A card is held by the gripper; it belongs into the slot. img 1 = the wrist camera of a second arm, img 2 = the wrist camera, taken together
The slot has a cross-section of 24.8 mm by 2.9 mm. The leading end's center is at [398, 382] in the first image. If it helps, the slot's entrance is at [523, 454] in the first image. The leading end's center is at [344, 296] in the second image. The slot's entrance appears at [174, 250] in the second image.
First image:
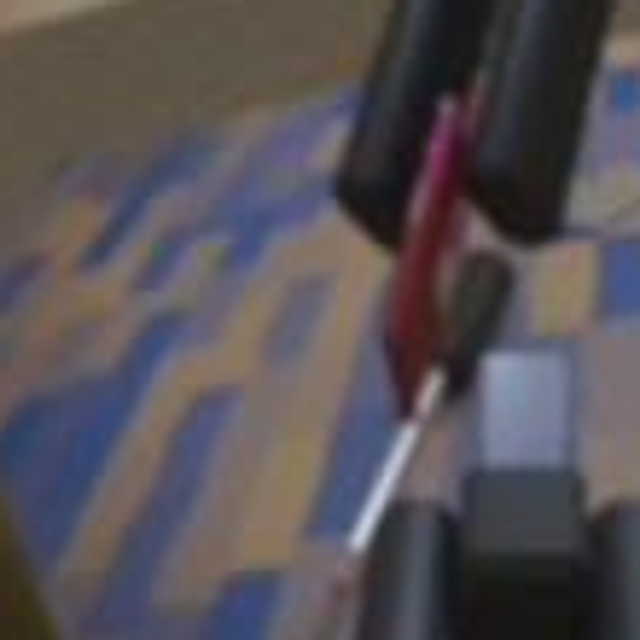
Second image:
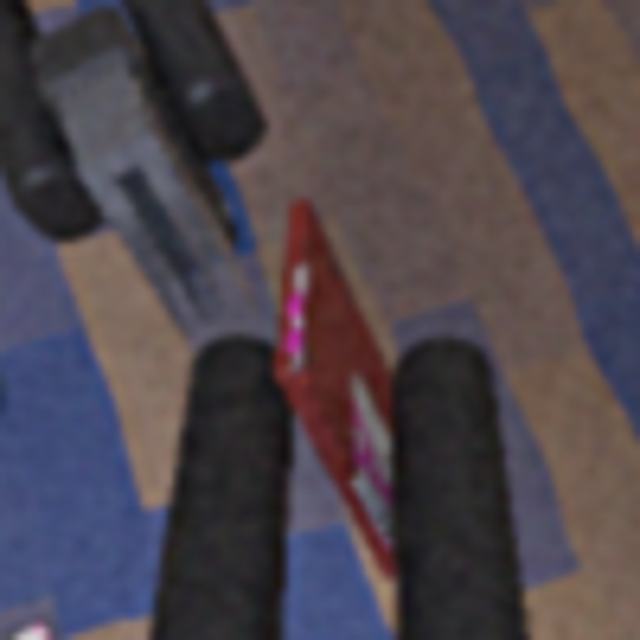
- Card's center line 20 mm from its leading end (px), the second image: [343, 403]
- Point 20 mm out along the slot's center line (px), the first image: [523, 321]
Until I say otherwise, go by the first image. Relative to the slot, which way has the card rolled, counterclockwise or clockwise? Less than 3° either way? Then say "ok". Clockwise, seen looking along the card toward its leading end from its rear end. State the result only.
ok
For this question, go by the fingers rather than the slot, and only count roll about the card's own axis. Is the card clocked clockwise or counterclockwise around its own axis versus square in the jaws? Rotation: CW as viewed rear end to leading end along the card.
Counterclockwise
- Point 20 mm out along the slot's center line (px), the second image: [218, 373]
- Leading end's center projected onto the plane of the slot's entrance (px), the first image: [391, 478]
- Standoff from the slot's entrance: 14 mm
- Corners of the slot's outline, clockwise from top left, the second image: [113, 177], [138, 164], [230, 316], [207, 328]
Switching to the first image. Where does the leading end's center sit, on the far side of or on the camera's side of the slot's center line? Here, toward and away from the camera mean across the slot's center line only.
Far side
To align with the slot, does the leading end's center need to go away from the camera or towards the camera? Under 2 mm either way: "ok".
Towards
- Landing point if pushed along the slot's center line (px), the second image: [306, 215]
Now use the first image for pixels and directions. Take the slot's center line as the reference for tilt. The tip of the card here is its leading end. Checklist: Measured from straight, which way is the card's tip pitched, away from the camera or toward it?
The tip is pitched 18.0° away from the camera.
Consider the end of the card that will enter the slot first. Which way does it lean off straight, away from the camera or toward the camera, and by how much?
Away from the camera, 18.0°
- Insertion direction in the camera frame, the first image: [0.00, 0.80, -0.60]
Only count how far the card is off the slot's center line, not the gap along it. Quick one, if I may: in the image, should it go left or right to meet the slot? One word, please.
right
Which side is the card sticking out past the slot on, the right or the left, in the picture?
left
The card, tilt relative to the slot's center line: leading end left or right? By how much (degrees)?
10.8° left
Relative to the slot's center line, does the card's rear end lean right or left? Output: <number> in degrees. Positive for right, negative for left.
10.8
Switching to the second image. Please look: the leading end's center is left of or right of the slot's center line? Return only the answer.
Right
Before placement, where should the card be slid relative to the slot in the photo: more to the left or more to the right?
It should be slid more to the left.
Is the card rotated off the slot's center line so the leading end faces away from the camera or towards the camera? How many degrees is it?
16.2° away
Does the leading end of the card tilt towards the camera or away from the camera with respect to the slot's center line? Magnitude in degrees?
16.2° away
